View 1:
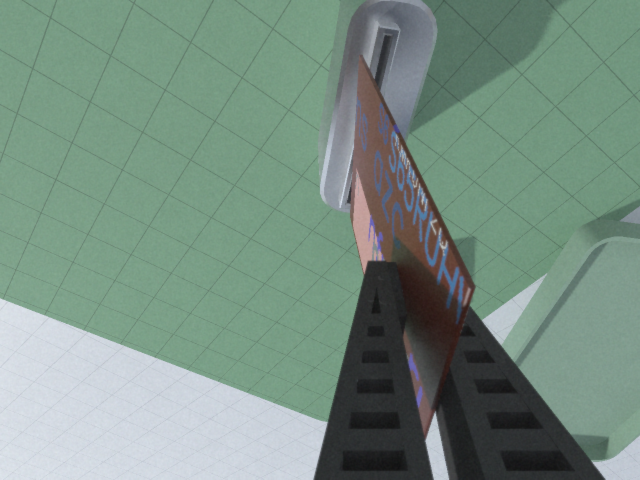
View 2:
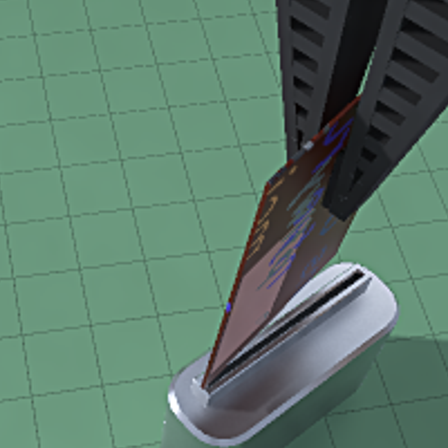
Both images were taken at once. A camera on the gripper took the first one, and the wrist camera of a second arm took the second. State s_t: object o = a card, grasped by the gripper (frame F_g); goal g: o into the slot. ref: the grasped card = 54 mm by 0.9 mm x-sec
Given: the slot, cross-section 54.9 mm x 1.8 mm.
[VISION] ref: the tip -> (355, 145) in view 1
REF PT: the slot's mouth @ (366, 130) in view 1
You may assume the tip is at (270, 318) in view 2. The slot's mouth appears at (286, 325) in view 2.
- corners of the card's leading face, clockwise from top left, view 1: (358, 59), (361, 59), (352, 212), (349, 212)
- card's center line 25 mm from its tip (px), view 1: (369, 191)
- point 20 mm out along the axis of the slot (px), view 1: (373, 161)
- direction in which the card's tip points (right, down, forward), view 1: [-0.09, -0.64, 0.76]
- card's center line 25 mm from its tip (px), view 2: (291, 270)
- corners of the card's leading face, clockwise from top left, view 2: (329, 256), (332, 258), (206, 386), (204, 383)
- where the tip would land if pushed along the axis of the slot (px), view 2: (268, 325)
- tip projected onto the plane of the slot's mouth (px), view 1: (354, 140)
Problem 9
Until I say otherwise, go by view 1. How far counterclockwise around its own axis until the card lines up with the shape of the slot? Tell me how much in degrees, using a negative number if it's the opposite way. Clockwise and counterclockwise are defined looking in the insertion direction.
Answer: -9
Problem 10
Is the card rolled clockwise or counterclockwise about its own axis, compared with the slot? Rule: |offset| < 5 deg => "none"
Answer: counterclockwise
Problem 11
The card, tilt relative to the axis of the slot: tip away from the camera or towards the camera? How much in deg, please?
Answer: 3 deg towards
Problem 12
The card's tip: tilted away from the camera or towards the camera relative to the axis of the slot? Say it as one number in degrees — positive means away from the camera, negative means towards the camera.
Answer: -3
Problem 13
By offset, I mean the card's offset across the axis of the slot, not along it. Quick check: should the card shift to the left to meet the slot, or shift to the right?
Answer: It should shift to the right.
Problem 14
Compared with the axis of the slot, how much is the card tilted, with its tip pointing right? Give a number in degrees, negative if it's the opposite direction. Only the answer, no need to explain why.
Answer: -3
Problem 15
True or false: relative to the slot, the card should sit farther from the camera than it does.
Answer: False
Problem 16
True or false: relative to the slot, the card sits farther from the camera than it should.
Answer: True
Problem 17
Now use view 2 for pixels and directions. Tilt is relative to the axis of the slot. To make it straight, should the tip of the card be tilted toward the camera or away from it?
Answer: The tip should be tilted 4° toward the camera.
